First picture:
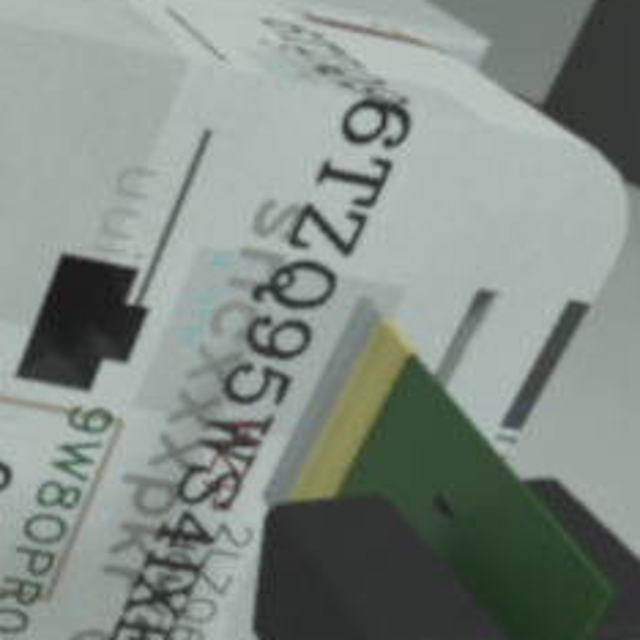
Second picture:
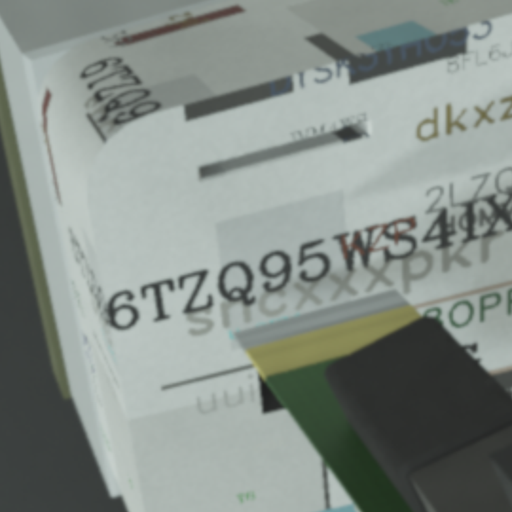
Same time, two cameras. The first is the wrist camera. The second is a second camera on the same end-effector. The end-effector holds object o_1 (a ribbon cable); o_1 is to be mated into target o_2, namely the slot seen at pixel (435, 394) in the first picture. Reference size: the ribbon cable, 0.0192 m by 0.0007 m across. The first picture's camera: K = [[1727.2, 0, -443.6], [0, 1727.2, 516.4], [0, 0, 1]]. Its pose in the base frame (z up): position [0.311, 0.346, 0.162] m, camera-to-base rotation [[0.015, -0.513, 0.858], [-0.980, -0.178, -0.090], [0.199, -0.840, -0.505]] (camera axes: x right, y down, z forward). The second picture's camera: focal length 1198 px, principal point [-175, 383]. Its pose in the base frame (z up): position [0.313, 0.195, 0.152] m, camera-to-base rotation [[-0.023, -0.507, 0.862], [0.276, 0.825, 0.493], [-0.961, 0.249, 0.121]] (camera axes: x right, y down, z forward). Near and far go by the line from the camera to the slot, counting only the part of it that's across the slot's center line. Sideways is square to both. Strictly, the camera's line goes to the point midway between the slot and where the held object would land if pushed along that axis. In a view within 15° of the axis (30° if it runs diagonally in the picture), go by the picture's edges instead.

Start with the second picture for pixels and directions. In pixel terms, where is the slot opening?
[283, 151]
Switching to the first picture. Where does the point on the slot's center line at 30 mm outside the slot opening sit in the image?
[606, 578]
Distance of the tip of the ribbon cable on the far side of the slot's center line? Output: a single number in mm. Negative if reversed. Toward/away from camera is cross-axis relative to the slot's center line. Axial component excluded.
-14.7
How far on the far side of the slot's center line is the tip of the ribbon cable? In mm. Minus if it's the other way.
-14.7
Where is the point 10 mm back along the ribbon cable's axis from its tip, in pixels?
[355, 461]
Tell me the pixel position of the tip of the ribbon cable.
[313, 400]
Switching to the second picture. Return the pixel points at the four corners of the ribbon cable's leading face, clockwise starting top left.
[234, 332], [394, 288], [394, 294], [234, 337]
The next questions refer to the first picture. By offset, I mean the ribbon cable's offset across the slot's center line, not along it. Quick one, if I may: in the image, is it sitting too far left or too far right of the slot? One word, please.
left
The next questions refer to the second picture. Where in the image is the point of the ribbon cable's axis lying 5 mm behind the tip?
[331, 333]
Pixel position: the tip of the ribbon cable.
[313, 313]
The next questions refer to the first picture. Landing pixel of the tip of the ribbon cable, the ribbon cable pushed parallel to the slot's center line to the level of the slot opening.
[268, 343]
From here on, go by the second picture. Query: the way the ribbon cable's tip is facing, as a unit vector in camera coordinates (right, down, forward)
[-0.06, -0.52, 0.85]
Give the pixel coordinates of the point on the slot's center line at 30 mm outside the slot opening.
[391, 255]
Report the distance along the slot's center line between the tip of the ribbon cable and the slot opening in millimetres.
10.9 mm
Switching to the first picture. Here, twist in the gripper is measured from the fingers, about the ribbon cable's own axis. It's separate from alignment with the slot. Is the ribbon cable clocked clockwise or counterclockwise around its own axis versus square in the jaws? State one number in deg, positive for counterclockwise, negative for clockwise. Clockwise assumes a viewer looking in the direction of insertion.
-18
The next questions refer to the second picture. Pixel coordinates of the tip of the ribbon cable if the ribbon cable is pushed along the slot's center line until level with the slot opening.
[281, 274]
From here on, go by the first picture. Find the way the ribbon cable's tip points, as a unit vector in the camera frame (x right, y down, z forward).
[0.04, -0.53, 0.85]
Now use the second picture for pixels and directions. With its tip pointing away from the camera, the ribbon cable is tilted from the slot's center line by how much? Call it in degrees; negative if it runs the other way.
-2
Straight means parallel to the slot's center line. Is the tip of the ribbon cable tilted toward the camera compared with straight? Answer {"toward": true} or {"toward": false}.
{"toward": true}
